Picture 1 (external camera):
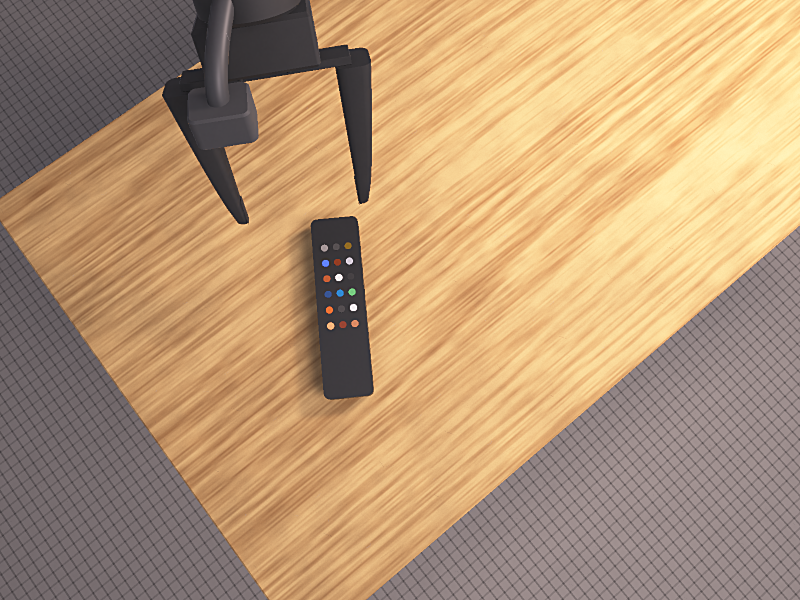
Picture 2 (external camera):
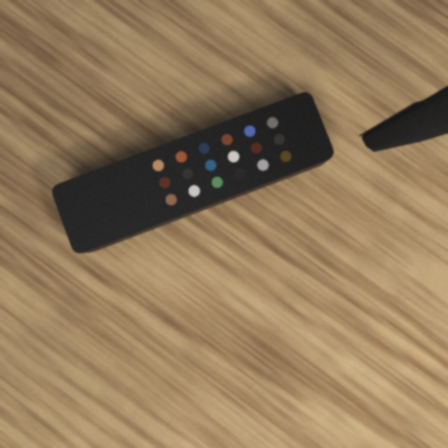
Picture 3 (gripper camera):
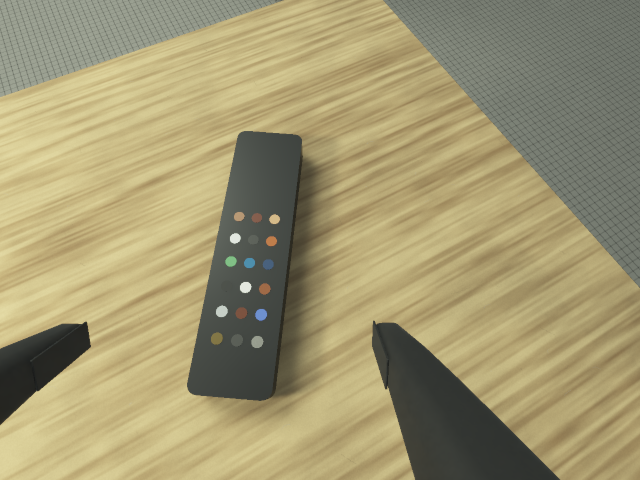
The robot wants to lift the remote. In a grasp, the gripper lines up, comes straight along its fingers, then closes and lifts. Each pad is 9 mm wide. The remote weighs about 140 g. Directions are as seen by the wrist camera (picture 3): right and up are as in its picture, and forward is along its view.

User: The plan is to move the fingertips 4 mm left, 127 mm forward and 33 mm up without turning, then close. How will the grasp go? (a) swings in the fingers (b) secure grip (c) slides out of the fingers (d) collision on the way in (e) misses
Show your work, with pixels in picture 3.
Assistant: Open fingertips: (203, 237) and (340, 237)
Their height above the table: 7 mm
Way in: clear.
The fingers overlap it by 18 mm from their tips.
Width at the pads: 49 mm
Once gripped, the pads press on it head-on.
Weight: about 140 g
Center of mass: (254, 250)
The pads can hold that.
Answer: b

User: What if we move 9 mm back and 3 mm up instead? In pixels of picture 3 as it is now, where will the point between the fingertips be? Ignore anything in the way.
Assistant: (224, 332)
